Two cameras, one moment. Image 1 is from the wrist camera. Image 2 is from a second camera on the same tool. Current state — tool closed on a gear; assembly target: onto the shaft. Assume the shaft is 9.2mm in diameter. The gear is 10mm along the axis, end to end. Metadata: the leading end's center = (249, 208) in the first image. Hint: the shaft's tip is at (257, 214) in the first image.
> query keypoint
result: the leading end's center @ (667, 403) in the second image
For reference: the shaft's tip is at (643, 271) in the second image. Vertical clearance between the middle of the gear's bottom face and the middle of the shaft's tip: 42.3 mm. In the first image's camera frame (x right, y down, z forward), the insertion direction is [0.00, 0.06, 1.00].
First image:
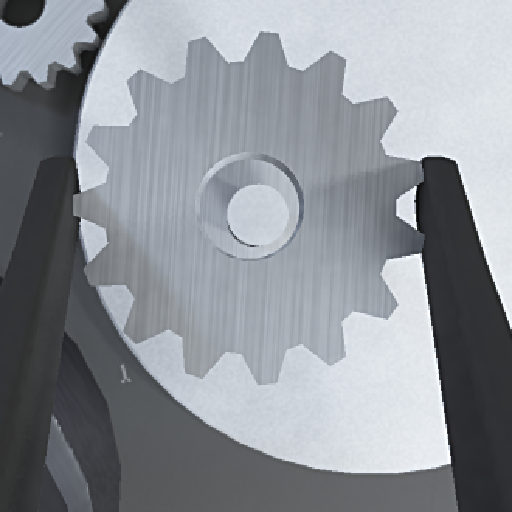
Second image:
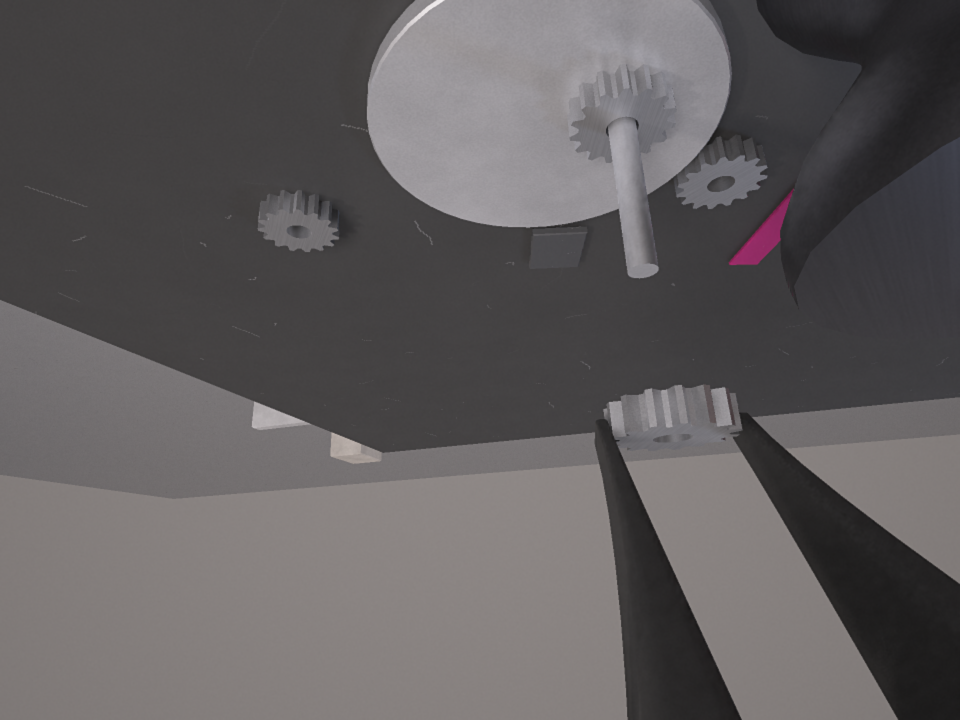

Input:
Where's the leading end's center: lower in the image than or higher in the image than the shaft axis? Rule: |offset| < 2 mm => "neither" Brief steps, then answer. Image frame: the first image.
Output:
Leading end at (249, 208), shaft at (257, 214)
Gap along the axis ≈ 42.3 mm
Pushed straight on, it lands at (248, 215)
Its miss has a component of 0.5 px toward the bottom of the picture
Scale that way ≈ 6.66 px/mm
Offset = 0.5 / 6.66 = 0.1 mm
So: neither
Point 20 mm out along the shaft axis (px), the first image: (259, 212)
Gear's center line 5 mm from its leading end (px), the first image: (249, 207)
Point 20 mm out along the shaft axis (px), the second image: (651, 331)
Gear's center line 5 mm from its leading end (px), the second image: (670, 421)
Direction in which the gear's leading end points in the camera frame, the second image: [-0.04, -0.94, 0.35]
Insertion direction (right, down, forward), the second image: [-0.03, -0.94, 0.35]
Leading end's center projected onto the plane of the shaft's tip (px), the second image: (647, 270)
